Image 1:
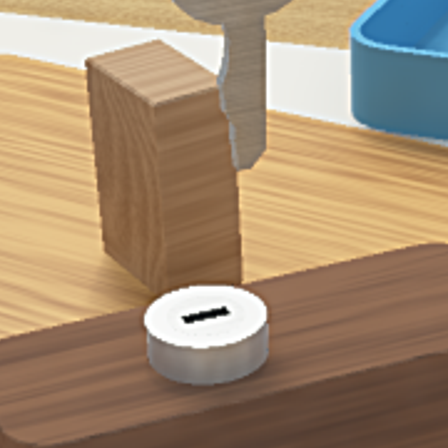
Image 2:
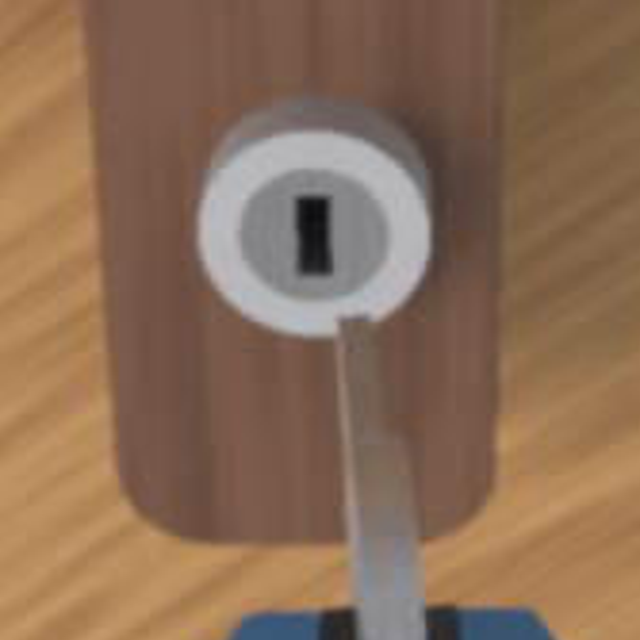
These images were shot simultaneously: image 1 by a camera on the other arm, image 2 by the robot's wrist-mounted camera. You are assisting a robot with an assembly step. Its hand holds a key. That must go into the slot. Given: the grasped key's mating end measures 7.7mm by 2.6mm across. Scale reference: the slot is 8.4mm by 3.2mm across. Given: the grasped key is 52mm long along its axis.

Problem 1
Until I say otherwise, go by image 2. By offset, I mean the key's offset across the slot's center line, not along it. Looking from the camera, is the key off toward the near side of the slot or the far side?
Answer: Near side
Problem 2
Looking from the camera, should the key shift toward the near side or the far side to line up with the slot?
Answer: Far side
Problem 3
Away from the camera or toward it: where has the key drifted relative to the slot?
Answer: Toward it
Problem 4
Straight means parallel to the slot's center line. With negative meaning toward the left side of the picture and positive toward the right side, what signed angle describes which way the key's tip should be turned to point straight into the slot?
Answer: +5°
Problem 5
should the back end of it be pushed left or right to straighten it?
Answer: left
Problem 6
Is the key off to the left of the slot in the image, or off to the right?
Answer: It's off to the right.
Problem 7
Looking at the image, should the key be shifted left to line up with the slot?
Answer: Yes
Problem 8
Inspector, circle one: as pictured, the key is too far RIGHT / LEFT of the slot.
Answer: Right
